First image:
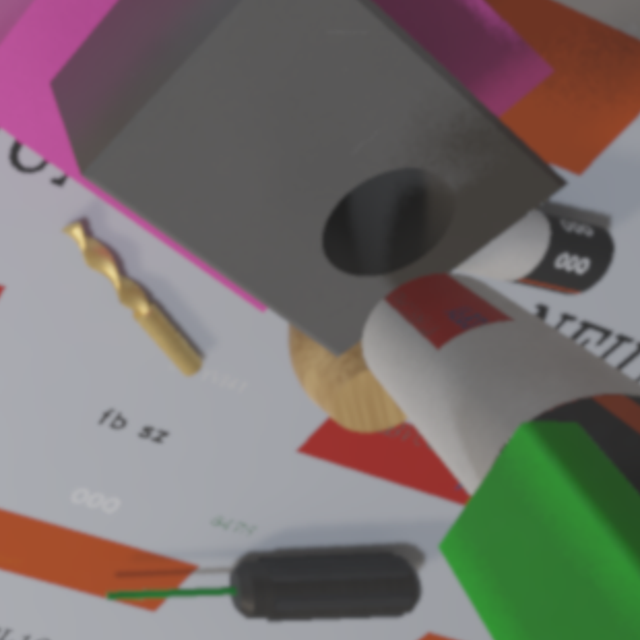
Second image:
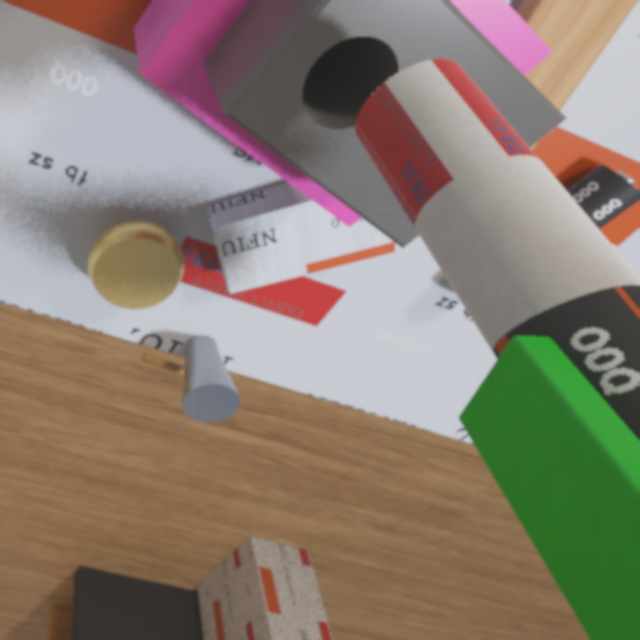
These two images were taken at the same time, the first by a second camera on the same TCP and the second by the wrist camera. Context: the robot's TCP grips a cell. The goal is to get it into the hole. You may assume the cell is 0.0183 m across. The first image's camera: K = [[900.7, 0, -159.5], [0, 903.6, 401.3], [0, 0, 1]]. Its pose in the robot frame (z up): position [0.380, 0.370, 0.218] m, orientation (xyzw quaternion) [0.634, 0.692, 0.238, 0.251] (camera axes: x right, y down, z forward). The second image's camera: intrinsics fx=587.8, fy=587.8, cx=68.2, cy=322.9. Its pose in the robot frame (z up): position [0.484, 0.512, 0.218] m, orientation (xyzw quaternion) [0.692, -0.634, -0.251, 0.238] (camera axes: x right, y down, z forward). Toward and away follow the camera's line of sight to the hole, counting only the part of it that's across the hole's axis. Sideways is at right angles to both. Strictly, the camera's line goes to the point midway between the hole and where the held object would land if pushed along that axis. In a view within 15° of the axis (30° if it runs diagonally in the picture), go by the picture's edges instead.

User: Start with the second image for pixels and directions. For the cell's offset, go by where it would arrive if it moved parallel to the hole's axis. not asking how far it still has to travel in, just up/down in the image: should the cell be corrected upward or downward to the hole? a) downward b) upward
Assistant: a
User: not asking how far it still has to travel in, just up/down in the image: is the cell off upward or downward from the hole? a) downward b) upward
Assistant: b
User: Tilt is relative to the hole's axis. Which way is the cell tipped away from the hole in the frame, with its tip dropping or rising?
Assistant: rising
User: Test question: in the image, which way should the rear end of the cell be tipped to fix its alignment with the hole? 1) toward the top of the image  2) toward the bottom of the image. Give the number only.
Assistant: 1
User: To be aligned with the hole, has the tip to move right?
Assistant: no
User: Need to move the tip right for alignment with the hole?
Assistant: no
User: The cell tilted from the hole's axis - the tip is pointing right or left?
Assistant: left
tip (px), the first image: (434, 335)
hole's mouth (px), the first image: (387, 224)
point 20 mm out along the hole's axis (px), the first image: (445, 295)
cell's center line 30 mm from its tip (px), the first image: (523, 416)
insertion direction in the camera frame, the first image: [0.05, -0.65, 0.76]
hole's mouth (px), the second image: (349, 85)
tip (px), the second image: (407, 104)
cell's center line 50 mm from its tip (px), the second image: (582, 345)
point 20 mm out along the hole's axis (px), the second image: (383, 121)
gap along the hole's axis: 24 mm
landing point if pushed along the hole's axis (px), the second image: (362, 63)
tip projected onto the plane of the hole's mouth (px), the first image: (367, 249)
